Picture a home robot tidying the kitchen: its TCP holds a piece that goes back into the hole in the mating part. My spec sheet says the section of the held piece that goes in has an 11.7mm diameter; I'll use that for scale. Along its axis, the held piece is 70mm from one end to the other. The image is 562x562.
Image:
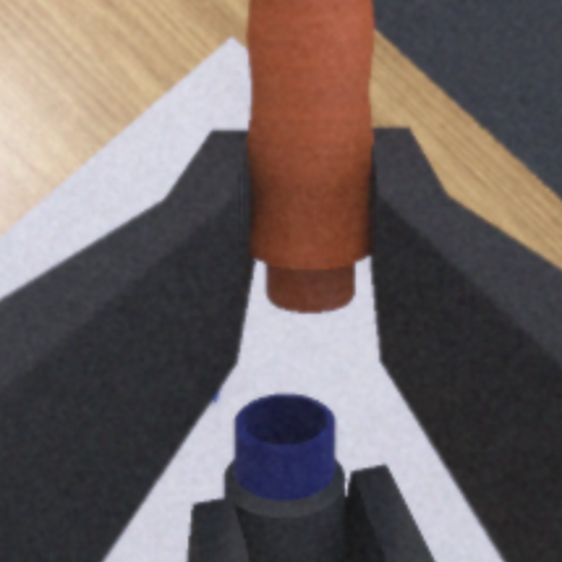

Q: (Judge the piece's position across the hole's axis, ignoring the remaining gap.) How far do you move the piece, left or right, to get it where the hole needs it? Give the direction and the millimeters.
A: 3.3 mm left
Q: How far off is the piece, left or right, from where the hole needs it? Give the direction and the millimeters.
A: 3.3 mm right
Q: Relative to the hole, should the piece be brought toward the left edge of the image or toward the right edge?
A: It should be brought toward the left edge.
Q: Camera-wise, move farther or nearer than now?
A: Farther
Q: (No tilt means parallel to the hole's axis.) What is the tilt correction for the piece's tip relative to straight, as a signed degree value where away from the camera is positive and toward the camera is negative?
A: +6°
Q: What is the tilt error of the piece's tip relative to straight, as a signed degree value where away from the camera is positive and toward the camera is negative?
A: -6°
